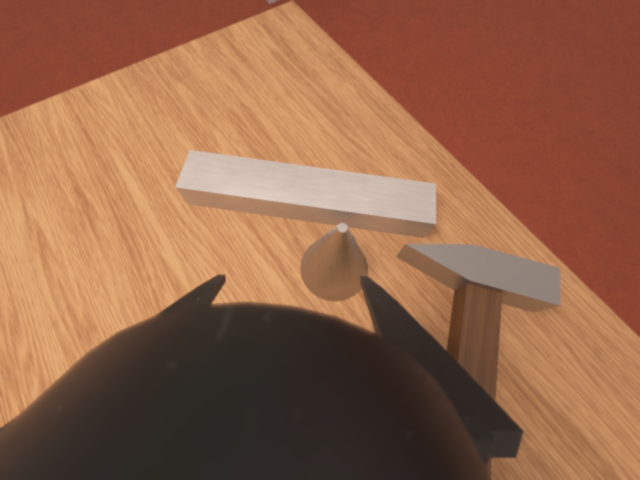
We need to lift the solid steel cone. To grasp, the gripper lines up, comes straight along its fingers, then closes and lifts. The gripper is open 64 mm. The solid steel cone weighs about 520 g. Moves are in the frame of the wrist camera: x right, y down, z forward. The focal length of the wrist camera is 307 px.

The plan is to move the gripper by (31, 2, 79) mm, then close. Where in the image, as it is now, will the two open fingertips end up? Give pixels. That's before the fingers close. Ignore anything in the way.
(300, 267) and (387, 268)

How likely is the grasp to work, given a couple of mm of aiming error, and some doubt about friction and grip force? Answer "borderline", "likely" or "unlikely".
borderline
